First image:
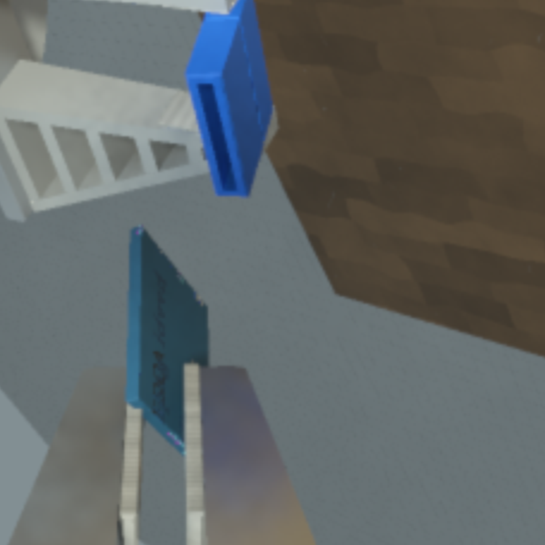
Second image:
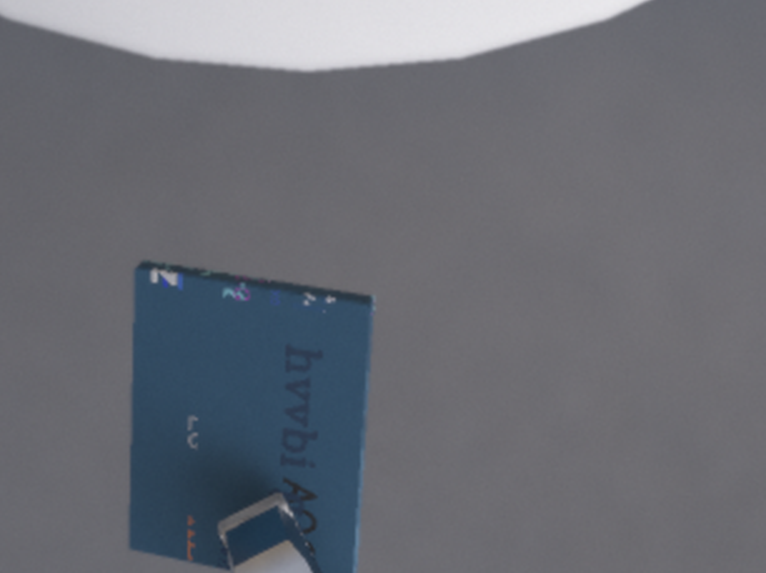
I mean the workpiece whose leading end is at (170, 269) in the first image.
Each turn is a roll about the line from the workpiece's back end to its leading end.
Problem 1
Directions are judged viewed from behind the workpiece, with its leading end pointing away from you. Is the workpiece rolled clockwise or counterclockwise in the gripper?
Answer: Counterclockwise
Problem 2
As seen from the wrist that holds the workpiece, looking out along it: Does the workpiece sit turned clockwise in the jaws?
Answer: No
